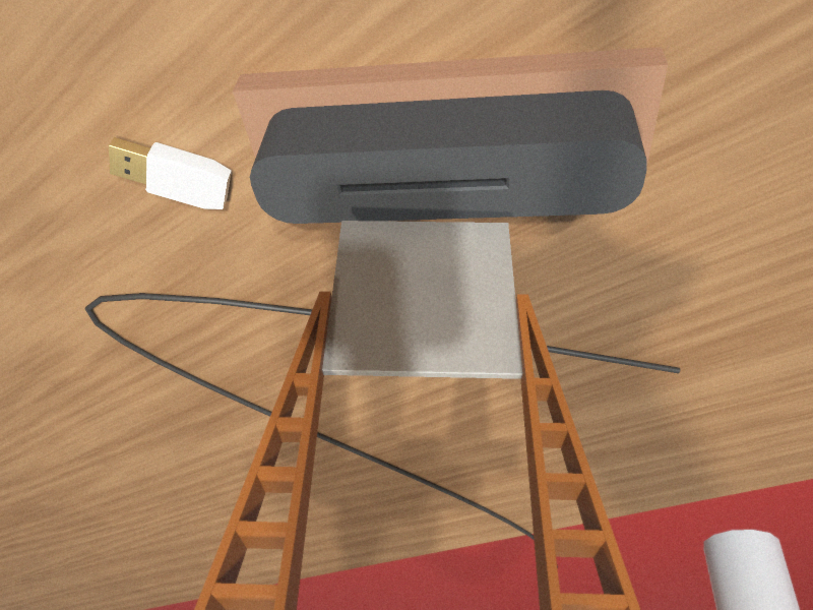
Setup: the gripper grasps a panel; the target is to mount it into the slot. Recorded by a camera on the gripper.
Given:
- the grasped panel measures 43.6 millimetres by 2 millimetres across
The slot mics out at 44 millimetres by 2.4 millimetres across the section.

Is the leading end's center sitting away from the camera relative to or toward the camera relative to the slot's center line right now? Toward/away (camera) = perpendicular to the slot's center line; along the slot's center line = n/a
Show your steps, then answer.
Leading end at (424, 223), slot at (421, 186)
Gap along the axis ≈ 7.4 mm
Pushed straight in, it lands at (426, 205)
Its miss has a component of 18.1 px away from the camera
Scale that way ≈ 2.91 px/mm
Offset = 18.1 / 2.91 = 6.2 mm
Answer: Away

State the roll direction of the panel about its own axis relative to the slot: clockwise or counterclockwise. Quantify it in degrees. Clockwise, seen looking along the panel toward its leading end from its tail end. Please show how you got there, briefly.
Across its leading end, its midline runs from (342, 222) to (507, 225)
Matched to the slot, that would run from (343, 228) to (508, 218)
So it's rolled about 6° clockwise
Answer: Clockwise, 6°

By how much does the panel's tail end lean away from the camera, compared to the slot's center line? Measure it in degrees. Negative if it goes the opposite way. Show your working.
Leading end at (424, 223)
30 mm back along its center line: (423, 314)
If it were straight, that would be at (417, 311)
The difference has a component of 2.9 px away from the camera
At about 2.73 px/mm, that's 2.9 / 2.73 = 1.1 mm
Its tail end leans asin(1.1 / 30) = 2° that way, so its leading end points toward the camera
Answer: 2

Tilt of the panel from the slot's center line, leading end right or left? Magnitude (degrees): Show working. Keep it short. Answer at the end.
Leading end at (424, 223)
30 mm back along its center line: (423, 314)
If it were straight, that would be at (417, 311)
The difference has a component of 6.3 px right
At about 4.27 px/mm, that's 6.3 / 4.27 = 1.5 mm
Its tail end leans asin(1.5 / 30) = 3° that way, so its leading end points left
Answer: Left, 3°
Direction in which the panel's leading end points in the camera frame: [0.03, -0.78, 0.62]
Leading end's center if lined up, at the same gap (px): (420, 205)
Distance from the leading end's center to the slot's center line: 6.4 mm
